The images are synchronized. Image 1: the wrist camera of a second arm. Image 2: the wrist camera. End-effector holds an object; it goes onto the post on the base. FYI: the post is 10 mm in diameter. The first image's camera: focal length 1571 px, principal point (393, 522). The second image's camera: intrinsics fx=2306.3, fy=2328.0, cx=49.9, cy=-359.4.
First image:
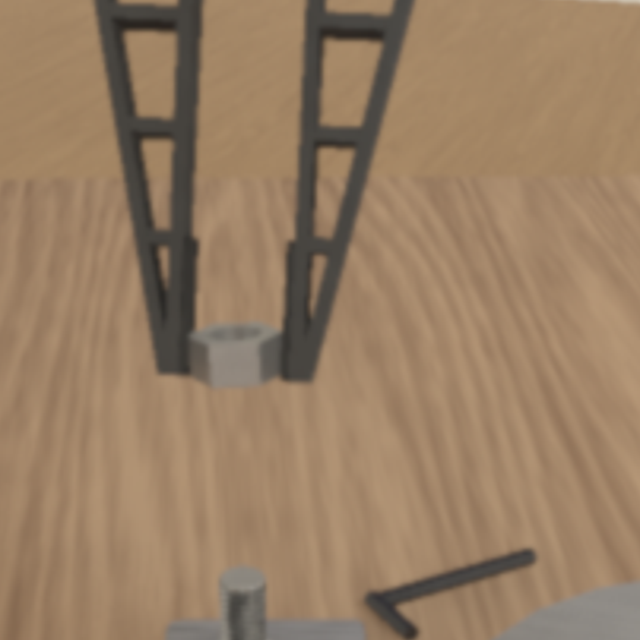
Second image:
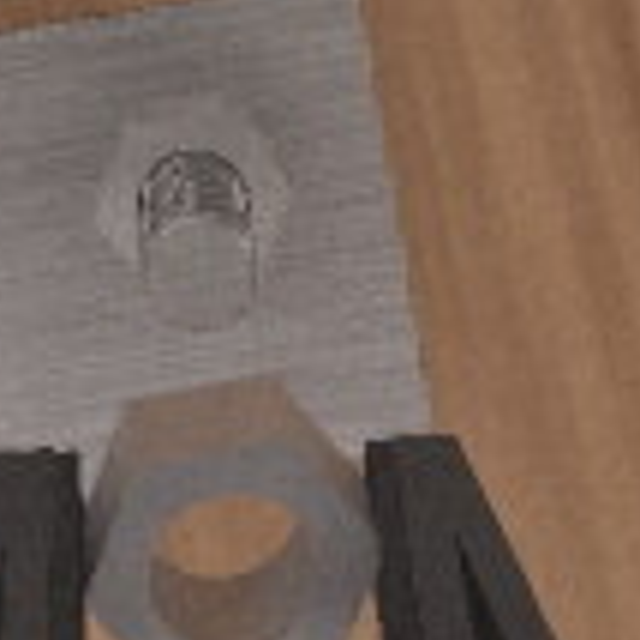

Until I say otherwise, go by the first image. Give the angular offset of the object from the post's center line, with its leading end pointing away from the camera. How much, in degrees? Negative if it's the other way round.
-7

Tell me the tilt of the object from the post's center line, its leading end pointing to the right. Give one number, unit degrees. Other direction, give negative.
3

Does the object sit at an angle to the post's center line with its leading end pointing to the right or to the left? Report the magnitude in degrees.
Right, 3°
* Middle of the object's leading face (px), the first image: (238, 375)
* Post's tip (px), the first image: (242, 577)
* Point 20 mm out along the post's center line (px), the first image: (240, 492)
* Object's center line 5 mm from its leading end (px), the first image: (236, 351)
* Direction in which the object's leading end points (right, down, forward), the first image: [0.03, 0.93, 0.38]
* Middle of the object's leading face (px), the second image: (219, 501)
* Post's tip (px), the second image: (200, 275)
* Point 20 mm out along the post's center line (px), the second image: (207, 360)
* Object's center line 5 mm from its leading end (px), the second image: (228, 544)
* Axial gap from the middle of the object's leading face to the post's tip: 45.8 mm
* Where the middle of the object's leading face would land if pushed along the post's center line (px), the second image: (200, 274)
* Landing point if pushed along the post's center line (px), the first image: (242, 577)
